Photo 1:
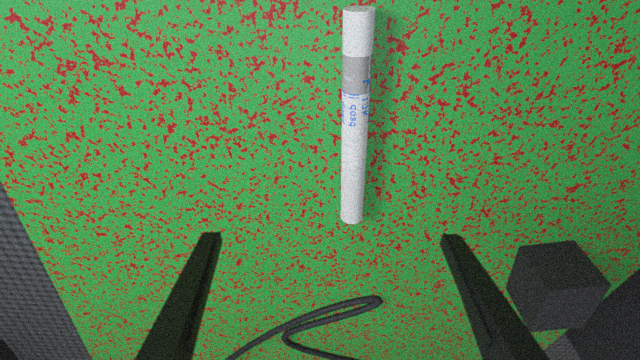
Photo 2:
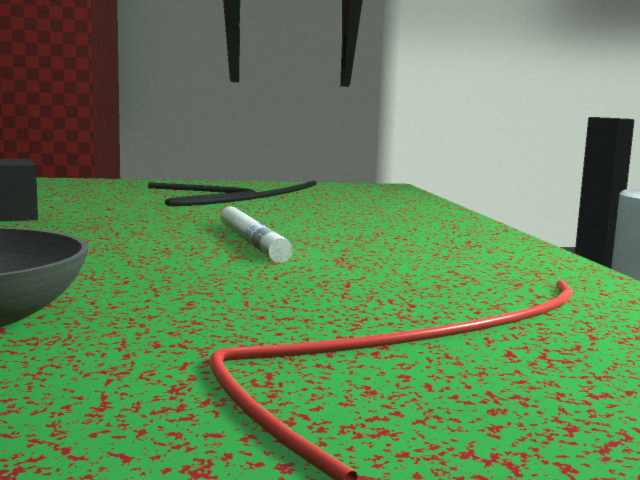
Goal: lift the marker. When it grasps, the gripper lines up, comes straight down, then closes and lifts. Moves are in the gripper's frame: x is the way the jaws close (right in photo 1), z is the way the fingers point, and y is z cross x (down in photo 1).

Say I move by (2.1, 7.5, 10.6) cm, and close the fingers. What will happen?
It's held firmly, and lifts cleanly.

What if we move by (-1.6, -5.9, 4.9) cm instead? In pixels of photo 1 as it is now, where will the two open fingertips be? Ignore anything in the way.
(178, 2) and (393, 11)

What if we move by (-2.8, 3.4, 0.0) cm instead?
(158, 297) and (347, 297)
